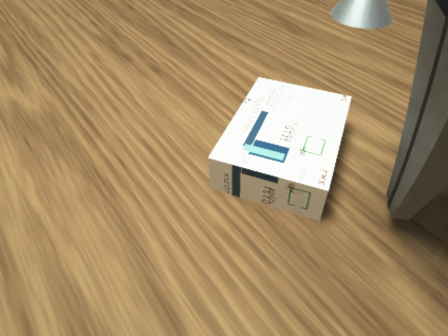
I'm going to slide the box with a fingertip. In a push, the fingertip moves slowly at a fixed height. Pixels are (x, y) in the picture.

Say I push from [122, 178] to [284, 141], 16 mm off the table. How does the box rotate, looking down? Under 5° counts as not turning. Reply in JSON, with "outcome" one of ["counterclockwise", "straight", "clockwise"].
{"outcome": "counterclockwise"}
